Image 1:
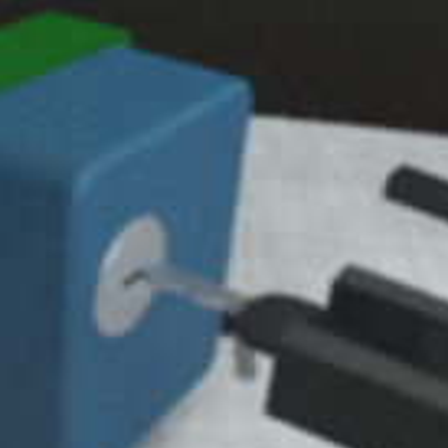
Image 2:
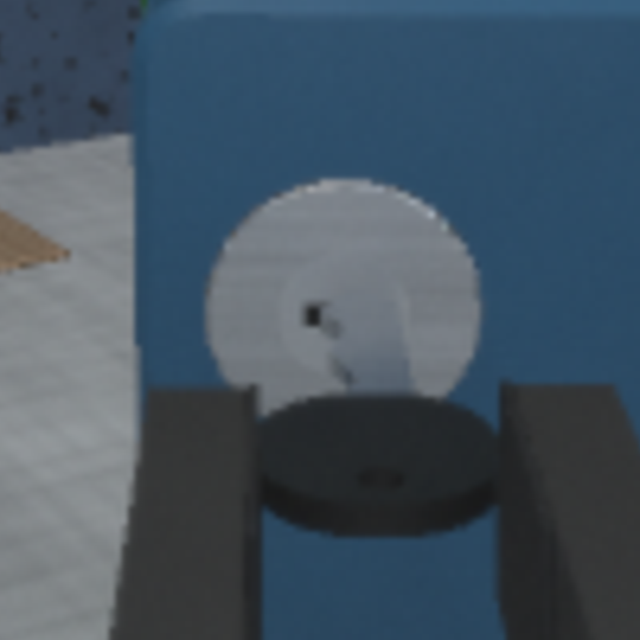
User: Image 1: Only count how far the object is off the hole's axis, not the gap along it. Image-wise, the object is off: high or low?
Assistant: High
